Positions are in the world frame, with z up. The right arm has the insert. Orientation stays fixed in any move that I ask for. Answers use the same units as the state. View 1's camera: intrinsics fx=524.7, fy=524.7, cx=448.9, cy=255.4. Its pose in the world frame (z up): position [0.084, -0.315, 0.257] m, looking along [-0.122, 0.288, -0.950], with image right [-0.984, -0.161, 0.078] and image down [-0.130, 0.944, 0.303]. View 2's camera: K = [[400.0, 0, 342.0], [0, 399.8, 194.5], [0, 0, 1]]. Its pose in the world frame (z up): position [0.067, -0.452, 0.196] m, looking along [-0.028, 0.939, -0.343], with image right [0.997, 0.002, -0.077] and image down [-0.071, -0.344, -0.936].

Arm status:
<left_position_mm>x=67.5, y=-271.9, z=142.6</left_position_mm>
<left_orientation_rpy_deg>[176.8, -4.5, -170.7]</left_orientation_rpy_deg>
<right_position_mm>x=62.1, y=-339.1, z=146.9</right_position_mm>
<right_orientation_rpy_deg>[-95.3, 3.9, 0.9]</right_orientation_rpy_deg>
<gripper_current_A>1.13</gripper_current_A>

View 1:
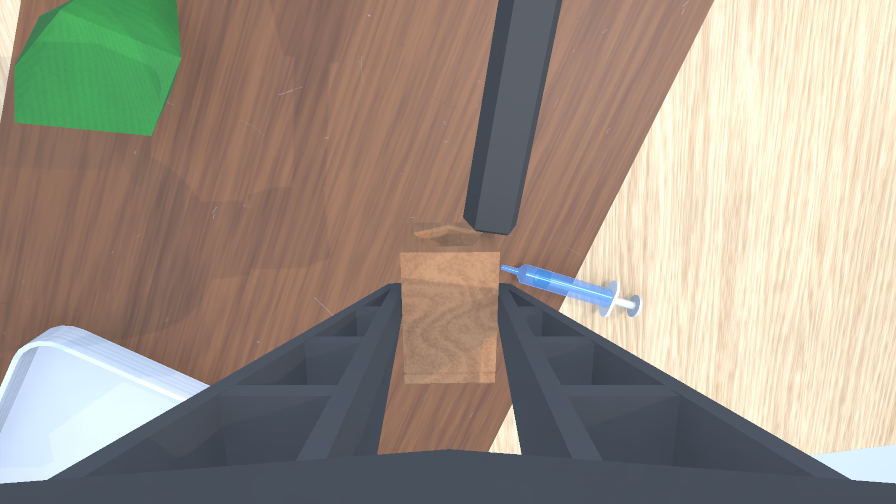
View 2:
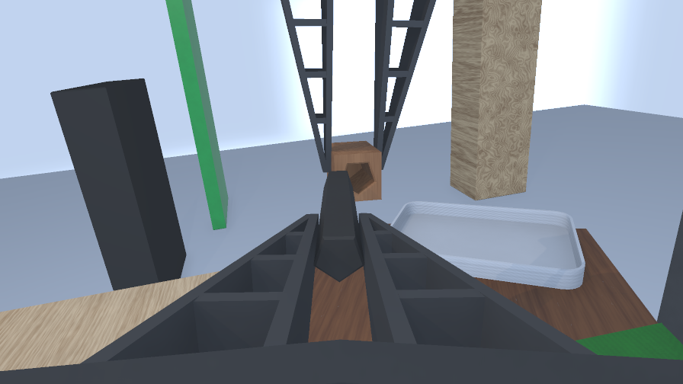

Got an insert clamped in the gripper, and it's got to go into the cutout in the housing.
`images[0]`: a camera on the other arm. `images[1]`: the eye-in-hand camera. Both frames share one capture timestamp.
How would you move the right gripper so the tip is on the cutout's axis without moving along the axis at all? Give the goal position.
x=71.3, y=-337.6, z=147.3
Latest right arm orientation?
[-95.3, 3.9, 0.9]
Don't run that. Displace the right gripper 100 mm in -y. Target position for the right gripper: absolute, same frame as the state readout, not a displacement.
x=62.1, y=-439.1, z=146.9
